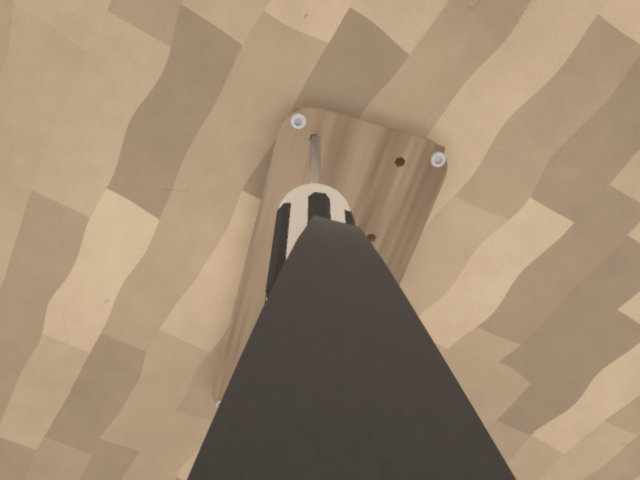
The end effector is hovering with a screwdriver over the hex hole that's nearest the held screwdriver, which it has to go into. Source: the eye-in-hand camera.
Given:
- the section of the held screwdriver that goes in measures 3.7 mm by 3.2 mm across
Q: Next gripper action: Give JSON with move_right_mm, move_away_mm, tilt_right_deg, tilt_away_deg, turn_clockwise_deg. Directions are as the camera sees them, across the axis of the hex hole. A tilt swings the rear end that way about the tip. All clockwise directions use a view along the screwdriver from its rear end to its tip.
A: {"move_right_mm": -0.1, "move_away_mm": 0.0, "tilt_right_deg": 0, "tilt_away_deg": 0, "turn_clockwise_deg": 0}
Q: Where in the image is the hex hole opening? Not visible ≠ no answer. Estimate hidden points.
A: (314, 139)
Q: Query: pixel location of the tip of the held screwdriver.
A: (315, 139)
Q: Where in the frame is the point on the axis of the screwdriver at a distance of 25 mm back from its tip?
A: (314, 167)
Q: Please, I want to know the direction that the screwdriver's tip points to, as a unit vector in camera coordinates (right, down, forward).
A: [0.00, -0.50, 0.87]
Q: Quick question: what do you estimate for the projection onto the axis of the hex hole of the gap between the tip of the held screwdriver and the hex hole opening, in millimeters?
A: 0.2
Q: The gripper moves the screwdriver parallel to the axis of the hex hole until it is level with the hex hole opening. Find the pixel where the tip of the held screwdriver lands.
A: (315, 139)
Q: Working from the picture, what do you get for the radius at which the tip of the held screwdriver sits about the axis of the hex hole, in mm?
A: 0.1
